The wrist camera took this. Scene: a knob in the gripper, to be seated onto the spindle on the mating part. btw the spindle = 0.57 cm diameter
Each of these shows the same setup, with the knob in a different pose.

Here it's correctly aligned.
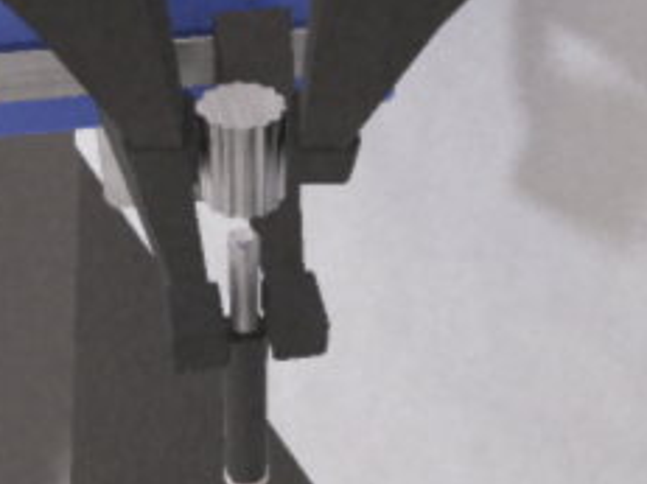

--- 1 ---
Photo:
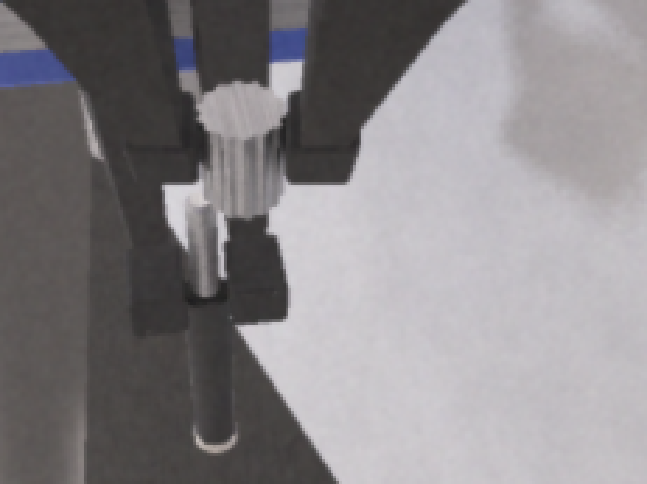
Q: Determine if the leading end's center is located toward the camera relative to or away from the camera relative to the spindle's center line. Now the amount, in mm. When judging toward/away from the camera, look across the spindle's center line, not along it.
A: Toward, 1.5 mm
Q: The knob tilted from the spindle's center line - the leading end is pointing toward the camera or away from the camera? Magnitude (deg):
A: Away, 4°
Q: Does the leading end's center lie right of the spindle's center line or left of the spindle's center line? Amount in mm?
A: Right, 7.7 mm
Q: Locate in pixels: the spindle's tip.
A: (200, 198)
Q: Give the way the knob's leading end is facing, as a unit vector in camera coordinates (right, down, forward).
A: [0.02, 0.63, 0.77]

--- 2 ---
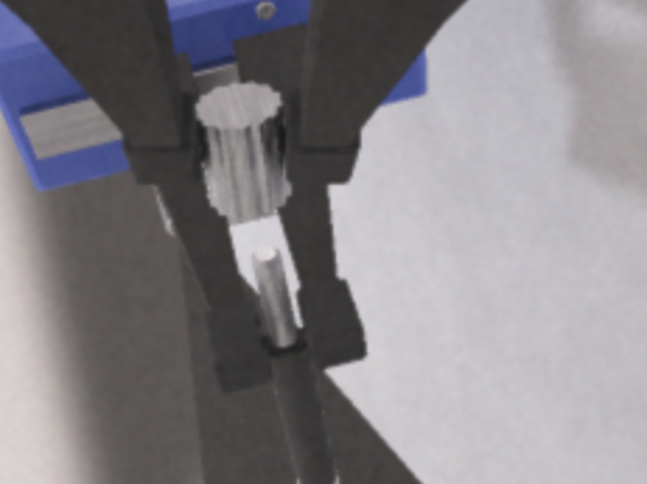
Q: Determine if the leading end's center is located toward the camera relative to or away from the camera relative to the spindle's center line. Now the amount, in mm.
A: Toward, 2.2 mm
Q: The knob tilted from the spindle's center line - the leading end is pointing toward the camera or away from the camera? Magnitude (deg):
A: Away, 1°
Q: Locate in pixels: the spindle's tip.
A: (265, 253)
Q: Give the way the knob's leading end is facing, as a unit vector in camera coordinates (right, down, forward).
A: [0.12, 0.73, 0.67]

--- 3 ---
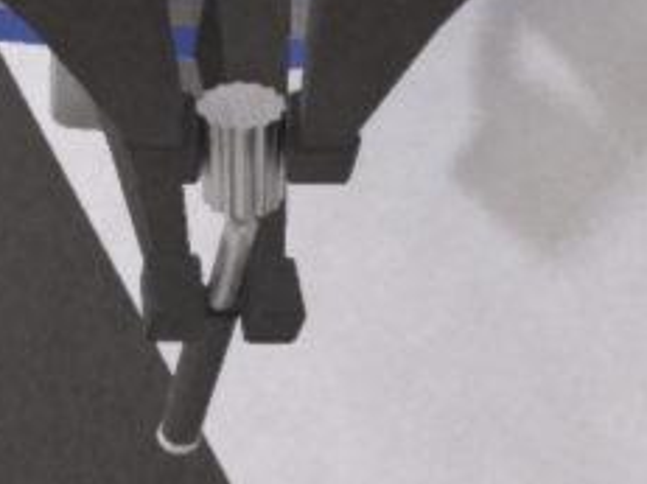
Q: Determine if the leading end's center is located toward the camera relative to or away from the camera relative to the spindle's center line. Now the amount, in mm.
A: Away, 0.2 mm
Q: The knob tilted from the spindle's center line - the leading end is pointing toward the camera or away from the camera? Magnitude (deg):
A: Toward, 4°
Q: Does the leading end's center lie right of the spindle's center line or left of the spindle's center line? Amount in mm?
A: Left, 1.2 mm
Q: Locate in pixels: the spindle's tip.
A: (242, 218)
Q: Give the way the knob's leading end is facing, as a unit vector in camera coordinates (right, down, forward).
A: [0.01, 0.73, 0.68]

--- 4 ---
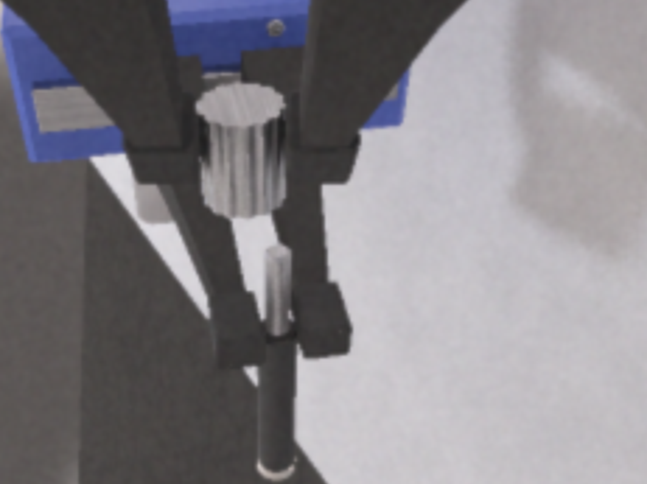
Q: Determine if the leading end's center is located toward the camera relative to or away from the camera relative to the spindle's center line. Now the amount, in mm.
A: Toward, 18.2 mm
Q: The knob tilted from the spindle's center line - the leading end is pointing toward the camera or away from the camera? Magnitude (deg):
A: Toward, 1°
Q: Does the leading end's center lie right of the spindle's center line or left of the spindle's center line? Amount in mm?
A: Left, 6.3 mm
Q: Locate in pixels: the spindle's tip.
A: (278, 250)
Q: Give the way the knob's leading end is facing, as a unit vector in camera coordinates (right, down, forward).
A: [0.03, 0.75, 0.66]
